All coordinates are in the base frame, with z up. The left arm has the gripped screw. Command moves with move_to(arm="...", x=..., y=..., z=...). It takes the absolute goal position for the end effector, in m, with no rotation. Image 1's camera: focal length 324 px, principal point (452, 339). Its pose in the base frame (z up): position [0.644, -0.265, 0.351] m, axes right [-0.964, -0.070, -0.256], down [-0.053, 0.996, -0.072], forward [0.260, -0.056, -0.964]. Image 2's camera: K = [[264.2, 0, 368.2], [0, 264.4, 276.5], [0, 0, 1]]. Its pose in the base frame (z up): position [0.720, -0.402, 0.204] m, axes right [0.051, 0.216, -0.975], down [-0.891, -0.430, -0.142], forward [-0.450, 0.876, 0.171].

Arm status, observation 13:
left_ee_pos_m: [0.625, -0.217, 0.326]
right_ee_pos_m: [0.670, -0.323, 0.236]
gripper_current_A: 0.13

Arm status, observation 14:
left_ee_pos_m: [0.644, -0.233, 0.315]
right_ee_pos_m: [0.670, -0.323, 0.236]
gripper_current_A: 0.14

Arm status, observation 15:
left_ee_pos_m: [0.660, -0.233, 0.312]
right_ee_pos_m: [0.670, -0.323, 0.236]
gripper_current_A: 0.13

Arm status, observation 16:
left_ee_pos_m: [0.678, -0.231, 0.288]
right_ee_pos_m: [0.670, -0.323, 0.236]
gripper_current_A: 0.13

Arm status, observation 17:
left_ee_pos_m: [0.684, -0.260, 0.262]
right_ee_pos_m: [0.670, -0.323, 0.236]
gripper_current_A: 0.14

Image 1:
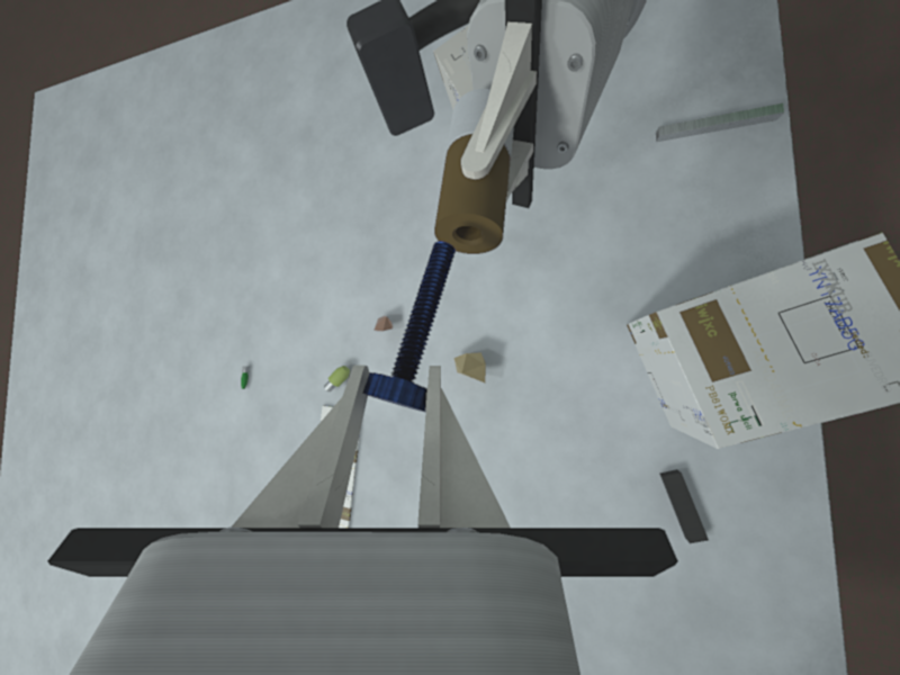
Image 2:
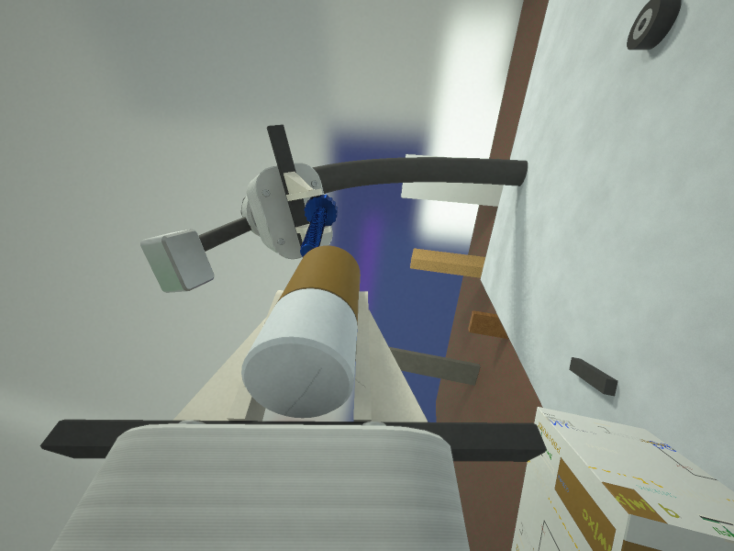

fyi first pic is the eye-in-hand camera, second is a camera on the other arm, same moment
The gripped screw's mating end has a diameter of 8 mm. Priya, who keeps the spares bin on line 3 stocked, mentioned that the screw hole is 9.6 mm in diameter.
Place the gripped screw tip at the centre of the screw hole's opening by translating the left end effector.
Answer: move_to(arm="left", x=0.679, y=-0.269, z=0.249)
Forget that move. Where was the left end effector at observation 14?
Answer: [0.644, -0.233, 0.315]
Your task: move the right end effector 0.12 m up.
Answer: move_to(arm="right", x=0.670, y=-0.323, z=0.356)
